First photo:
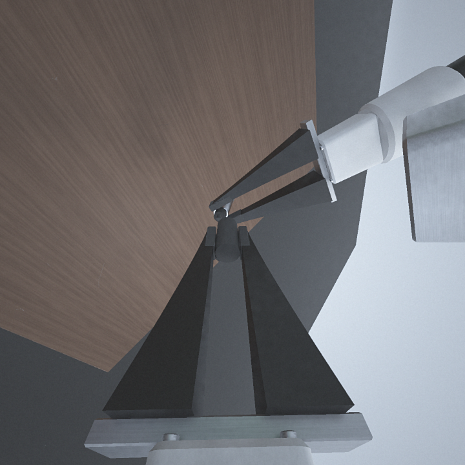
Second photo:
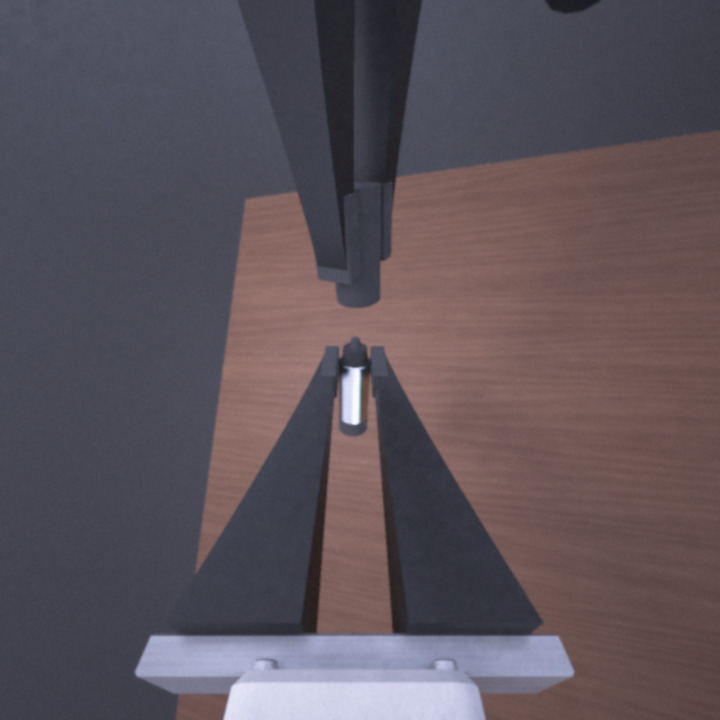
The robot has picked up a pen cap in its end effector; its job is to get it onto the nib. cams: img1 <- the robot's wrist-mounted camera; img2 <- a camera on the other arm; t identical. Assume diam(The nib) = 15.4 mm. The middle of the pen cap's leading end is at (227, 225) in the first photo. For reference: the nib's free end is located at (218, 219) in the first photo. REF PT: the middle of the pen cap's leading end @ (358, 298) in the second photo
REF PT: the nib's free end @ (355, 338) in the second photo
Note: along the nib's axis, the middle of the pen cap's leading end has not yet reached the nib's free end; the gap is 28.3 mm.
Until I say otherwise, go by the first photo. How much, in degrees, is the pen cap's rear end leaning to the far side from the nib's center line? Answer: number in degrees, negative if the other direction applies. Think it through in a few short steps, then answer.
Leading end at (227, 225)
30 mm back along its center line: (227, 243)
If it were straight, that would be at (221, 243)
The difference has a component of 2.0 px to the near side
At about 0.92 px/mm, that's 2.0 / 0.92 = 2.2 mm
Its rear end leans asin(2.2 / 30) = 4° that way, so its leading end points to the far side
Answer: -4

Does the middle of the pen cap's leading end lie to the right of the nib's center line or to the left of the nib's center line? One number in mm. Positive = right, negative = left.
+11.6

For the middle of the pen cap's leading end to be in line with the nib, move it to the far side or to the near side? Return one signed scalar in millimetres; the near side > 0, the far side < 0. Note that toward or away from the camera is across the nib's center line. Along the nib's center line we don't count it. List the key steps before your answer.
The first photo: leading end at (227, 225), nib at (218, 219)
The second photo: leading end at (358, 298), nib at (355, 338)
Let g be the gap along the axis, d the offset away from the first photo's camera, and s the offset to the right in the first photo
s ≈ 11.6 mm
In the first photo it looks 1.9 mm out along the axis: 0.53 g + 0.85 d - 0.04 s = 1.9
In the second photo it looks 18.1 mm out along the axis: 0.91 g + 0.31 d - 0.27 s = 18.1
Solving: g = 28.4 mm, d = -14.9 mm
Answer: -14.9
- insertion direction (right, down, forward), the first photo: [0.17, -0.54, 0.83]
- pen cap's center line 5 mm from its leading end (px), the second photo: (358, 287)
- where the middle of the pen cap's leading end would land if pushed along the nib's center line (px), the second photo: (356, 353)
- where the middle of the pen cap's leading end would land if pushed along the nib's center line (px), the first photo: (231, 212)

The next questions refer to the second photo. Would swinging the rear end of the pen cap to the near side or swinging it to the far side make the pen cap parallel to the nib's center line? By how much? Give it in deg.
far side, 9 degrees

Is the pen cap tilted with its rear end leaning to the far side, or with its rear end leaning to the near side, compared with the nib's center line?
near side
